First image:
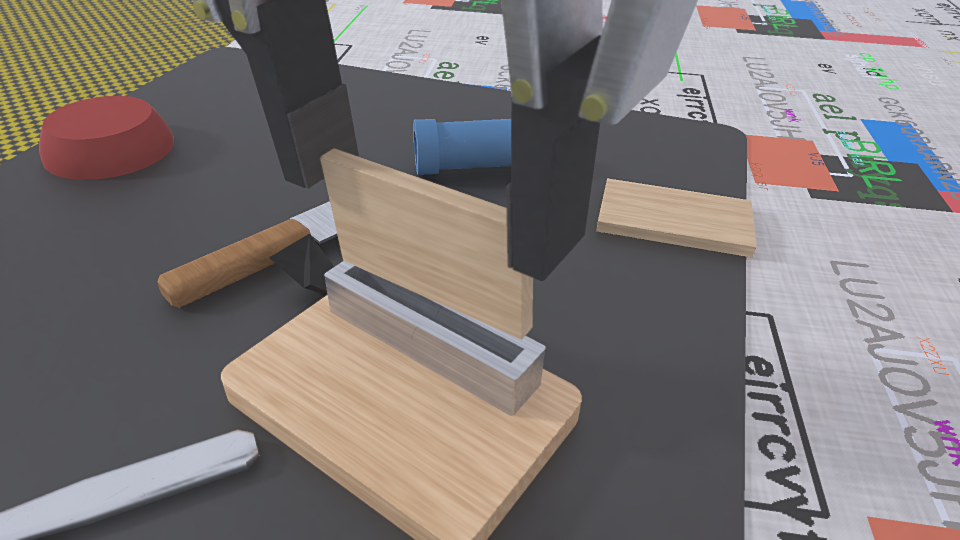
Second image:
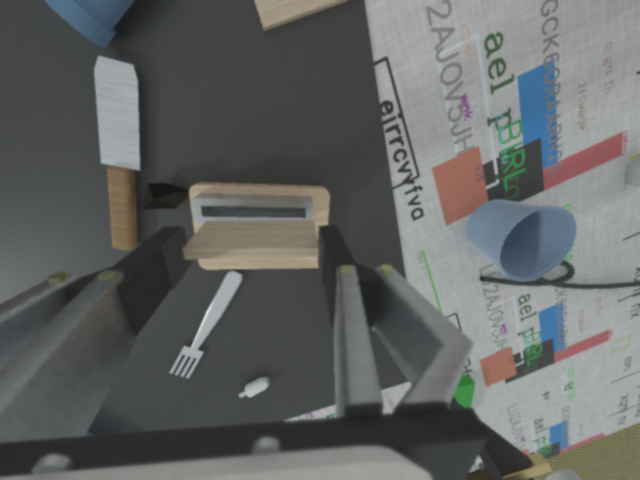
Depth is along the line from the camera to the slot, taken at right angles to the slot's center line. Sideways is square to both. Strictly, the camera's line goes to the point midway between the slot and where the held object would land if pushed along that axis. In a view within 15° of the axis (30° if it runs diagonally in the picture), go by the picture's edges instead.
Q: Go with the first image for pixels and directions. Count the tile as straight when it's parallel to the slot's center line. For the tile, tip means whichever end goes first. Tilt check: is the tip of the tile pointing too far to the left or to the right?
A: right

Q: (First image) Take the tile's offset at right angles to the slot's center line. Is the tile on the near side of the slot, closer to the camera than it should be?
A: Yes

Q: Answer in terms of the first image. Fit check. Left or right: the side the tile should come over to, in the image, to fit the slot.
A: Left

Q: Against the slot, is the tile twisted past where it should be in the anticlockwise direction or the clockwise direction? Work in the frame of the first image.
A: anticlockwise

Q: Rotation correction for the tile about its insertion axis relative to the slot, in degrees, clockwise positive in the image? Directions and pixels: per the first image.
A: +2

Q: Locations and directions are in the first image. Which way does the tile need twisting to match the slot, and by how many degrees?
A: Clockwise, 2°
